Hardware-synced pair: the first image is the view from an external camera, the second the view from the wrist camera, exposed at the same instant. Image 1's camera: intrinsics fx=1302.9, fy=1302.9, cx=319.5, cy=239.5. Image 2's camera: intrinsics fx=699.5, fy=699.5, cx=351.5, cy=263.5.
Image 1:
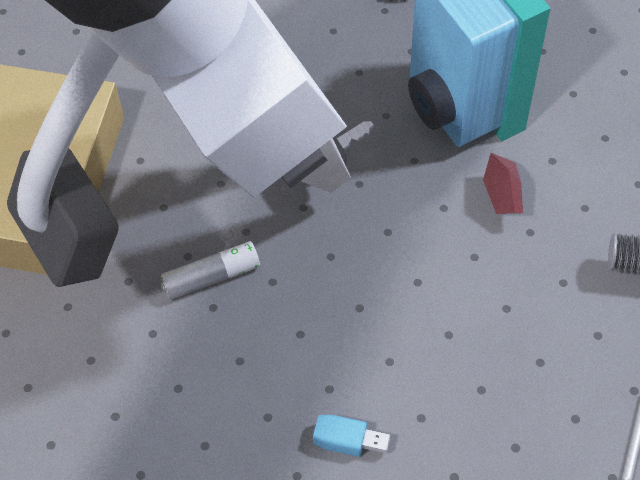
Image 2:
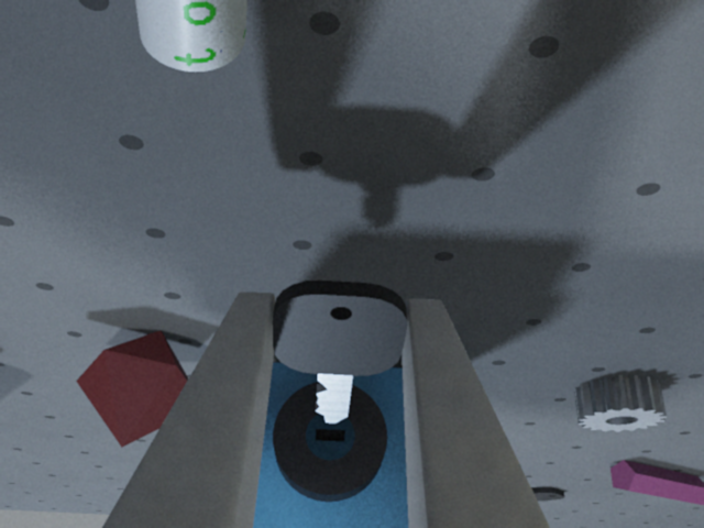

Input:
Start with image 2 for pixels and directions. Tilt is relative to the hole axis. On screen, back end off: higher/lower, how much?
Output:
Higher, 14°
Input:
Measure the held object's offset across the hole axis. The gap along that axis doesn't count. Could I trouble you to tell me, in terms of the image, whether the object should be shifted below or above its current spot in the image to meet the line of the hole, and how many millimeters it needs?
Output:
Above, 4 mm
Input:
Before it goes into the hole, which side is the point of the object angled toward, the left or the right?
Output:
It's angled toward the left.
